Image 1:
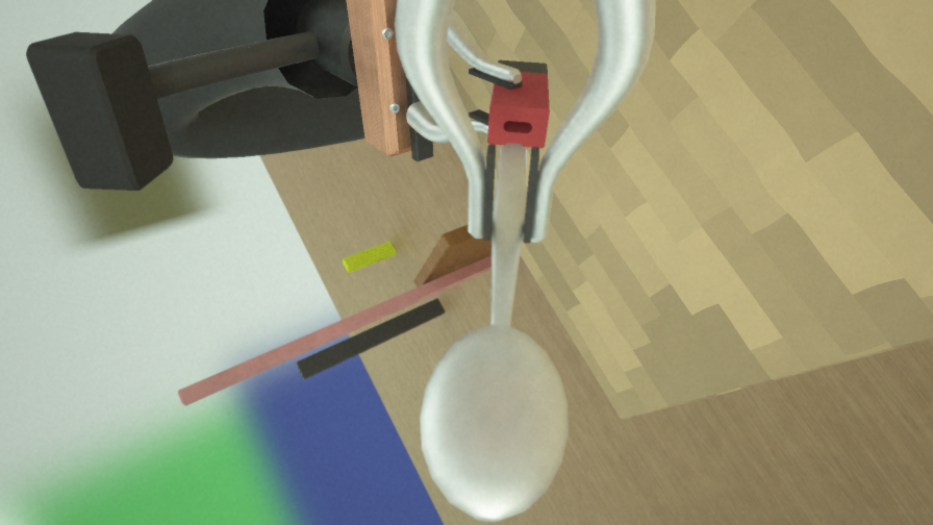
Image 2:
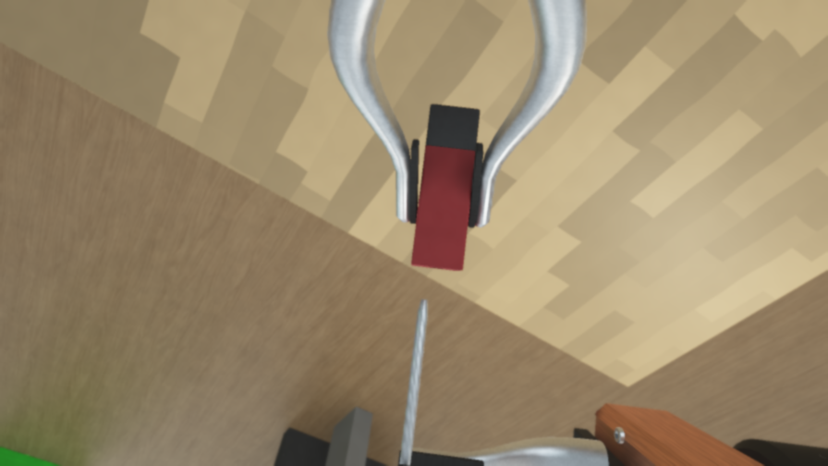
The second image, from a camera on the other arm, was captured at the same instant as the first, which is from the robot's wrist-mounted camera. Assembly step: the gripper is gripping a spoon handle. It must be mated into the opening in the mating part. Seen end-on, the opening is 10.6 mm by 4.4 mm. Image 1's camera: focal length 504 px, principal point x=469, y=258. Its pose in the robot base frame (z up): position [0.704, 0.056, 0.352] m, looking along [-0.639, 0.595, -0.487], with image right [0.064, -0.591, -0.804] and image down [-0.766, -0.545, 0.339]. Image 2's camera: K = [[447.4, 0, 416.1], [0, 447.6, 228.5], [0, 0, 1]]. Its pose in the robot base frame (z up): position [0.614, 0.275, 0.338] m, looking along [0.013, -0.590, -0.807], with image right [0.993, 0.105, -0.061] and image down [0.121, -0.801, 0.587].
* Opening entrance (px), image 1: x=517, y=127
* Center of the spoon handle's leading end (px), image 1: x=513, y=145
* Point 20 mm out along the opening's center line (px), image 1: x=516, y=152
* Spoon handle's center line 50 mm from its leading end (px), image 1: x=507, y=228
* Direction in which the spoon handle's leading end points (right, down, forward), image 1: [0.10, -0.63, 0.77]
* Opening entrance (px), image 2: x=435, y=267
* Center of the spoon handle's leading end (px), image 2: x=424, y=299
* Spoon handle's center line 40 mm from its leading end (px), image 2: x=408, y=431
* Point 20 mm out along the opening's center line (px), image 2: x=428, y=331
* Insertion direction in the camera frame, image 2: [0.12, -0.99, 0.10]
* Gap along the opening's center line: 10.2 mm
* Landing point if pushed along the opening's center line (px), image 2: x=428, y=266
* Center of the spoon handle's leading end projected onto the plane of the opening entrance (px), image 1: x=514, y=133
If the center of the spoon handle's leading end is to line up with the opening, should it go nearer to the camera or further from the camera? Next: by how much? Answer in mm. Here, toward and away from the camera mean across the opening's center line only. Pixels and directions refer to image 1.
Nearer, 2.4 mm
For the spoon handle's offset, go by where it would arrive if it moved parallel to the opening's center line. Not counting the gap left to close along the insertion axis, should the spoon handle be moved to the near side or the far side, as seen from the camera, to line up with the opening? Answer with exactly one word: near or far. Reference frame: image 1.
near
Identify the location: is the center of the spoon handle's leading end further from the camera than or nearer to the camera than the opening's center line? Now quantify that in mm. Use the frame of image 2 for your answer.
Nearer, 1.0 mm
